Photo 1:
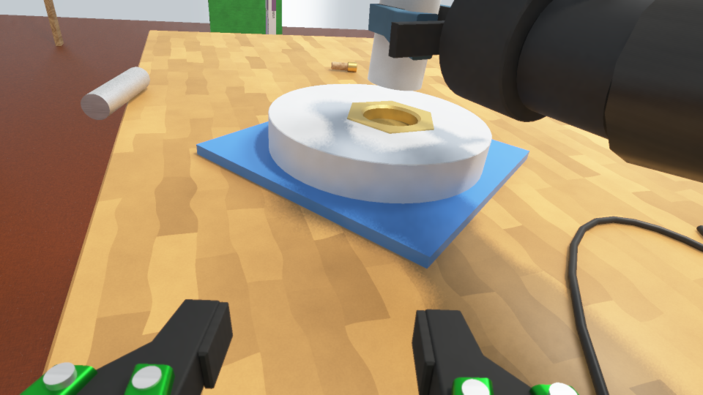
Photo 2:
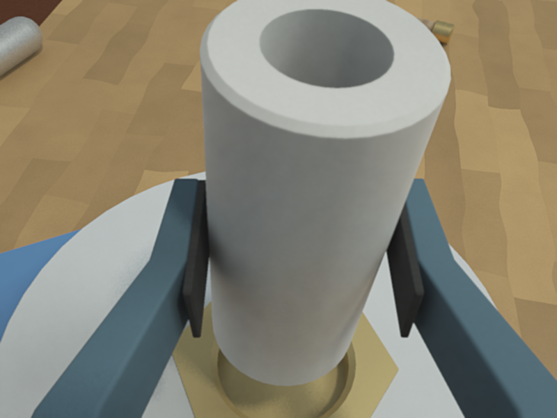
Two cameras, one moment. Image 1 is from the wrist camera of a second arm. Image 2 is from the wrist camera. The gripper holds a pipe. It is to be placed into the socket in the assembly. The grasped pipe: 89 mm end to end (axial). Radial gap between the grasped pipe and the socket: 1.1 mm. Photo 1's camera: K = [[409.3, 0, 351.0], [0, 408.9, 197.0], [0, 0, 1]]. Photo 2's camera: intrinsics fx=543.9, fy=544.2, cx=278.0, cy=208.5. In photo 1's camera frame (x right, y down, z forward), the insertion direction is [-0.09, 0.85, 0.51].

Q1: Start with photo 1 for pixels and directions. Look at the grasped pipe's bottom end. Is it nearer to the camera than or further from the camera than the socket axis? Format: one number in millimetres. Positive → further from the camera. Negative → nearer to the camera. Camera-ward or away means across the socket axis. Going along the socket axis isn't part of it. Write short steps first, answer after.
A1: Photo 1: leading end at (394, 82), socket at (391, 114)
Photo 2: leading end at (283, 317), socket at (283, 357)
Let g be the gap along the axis, d the offset away from photo 1's camera, and s the offset to the right in photo 1
s ≈ -0.9 mm
In photo 1 it looks 23.5 mm out along the axis: 0.95 g + 0.32 d = 23.5
In photo 2 it looks 10.9 mm out along the axis: 0.44 g + 0.77 d - 0.47 s = 10.9
Solving: g = 25.0 mm, d = -0.7 mm
Answer: -0.7

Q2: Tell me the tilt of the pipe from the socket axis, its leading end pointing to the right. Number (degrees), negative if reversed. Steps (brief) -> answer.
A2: Leading end at (394, 82)
50 mm back along its center line: (408, 8)
If it were straight, that would be at (405, 7)
The difference has a component of 3.3 px to the right
At about 1.5 px/mm, that's 3.3 / 1.5 = 2.2 mm
Its top leans asin(2.2 / 50) = 3° that way, so its leading end points to the left
Answer: -3

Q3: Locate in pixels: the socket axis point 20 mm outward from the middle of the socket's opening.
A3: (394, 88)

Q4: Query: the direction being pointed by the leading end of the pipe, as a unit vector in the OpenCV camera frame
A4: [-0.14, 0.85, 0.51]

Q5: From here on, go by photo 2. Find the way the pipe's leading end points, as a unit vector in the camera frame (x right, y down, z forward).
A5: [-0.07, 0.64, 0.77]

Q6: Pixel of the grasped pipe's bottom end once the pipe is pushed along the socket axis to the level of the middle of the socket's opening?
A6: (280, 356)

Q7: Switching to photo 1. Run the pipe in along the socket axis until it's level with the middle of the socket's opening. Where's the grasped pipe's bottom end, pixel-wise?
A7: (389, 114)
